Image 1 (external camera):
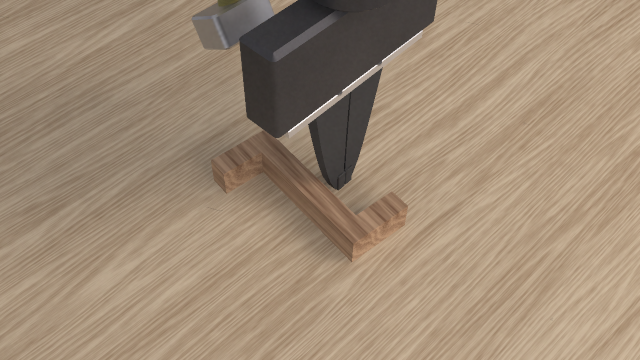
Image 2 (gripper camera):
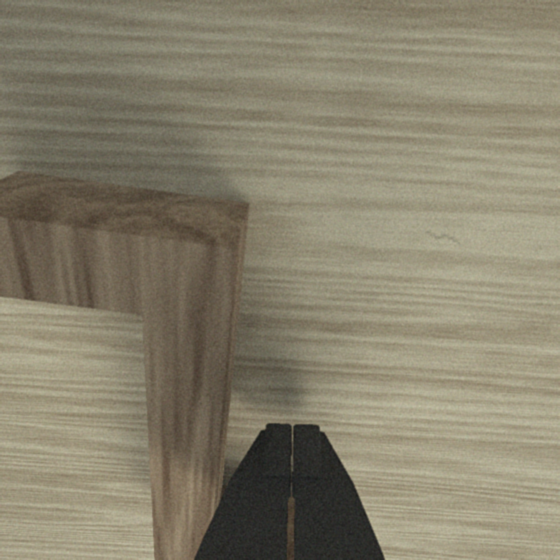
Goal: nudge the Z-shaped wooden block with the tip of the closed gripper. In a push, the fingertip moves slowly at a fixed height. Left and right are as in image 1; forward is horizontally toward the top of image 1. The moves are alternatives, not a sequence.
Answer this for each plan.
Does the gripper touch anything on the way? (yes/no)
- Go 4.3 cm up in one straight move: no
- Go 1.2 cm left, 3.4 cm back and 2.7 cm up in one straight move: yes
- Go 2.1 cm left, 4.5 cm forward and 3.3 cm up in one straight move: no
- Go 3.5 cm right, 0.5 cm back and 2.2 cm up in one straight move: no
